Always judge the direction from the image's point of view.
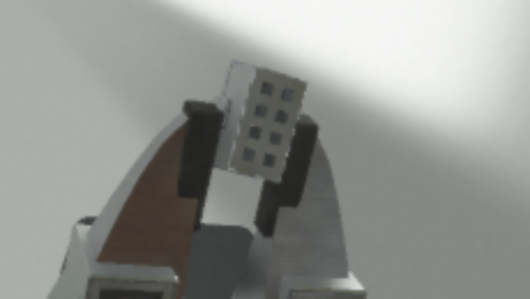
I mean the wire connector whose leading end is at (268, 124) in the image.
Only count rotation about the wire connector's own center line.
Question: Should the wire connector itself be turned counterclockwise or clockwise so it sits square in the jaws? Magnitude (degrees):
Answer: Counterclockwise, 9°
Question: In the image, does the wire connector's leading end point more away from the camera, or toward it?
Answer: Toward
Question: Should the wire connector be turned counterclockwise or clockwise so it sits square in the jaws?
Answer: Counterclockwise
